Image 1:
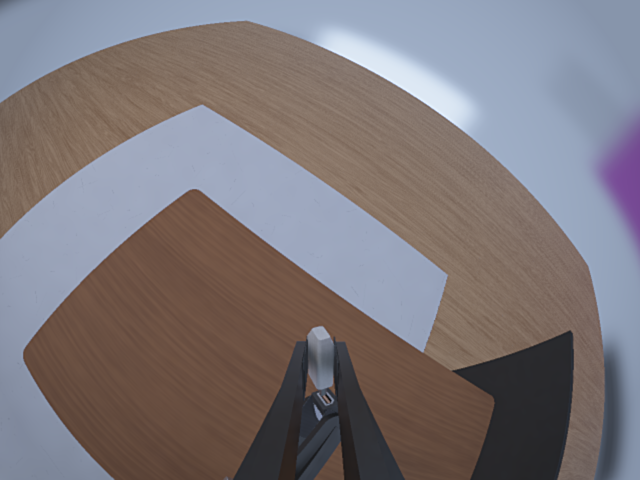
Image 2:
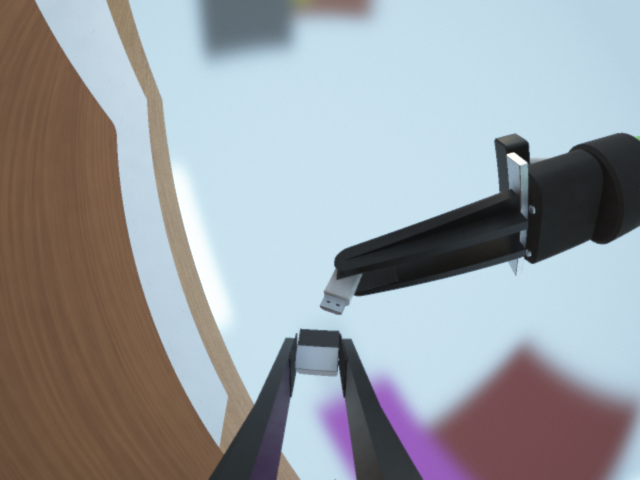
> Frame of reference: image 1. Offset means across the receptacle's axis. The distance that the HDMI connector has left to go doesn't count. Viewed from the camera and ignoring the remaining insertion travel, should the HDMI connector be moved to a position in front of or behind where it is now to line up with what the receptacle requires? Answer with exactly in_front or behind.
behind

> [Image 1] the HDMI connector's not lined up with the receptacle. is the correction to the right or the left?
to the right

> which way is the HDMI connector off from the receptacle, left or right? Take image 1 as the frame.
left

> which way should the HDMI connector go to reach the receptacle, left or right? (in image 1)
right

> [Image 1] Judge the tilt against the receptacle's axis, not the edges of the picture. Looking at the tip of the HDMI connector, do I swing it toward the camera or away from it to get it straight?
Toward

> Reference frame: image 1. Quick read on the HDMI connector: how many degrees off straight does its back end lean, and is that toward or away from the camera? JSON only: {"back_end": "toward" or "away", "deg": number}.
{"back_end": "toward", "deg": 17}

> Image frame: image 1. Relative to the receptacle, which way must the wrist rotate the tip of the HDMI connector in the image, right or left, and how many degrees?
Right, 7 degrees
